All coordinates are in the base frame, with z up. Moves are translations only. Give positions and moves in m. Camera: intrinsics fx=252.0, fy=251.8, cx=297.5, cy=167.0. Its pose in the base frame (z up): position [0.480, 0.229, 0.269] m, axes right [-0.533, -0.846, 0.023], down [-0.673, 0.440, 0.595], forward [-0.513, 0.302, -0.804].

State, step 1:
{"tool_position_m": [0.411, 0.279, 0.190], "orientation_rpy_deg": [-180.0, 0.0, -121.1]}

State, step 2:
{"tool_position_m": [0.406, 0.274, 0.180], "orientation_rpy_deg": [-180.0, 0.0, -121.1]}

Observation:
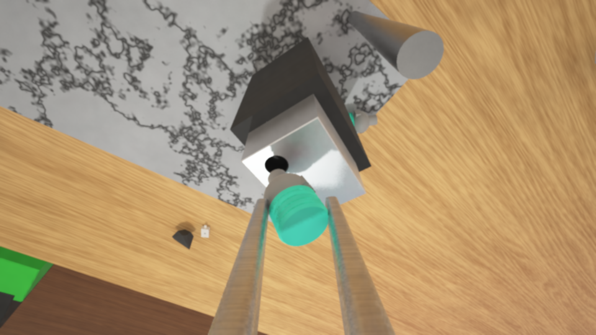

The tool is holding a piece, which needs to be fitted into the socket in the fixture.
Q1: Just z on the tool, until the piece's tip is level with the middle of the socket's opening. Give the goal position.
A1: [0.406, 0.274, 0.175]

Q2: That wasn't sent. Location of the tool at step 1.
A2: [0.411, 0.279, 0.190]

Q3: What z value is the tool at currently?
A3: 0.180 m

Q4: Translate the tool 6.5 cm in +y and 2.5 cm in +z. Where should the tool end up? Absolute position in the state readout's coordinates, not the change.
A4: [0.406, 0.339, 0.205]
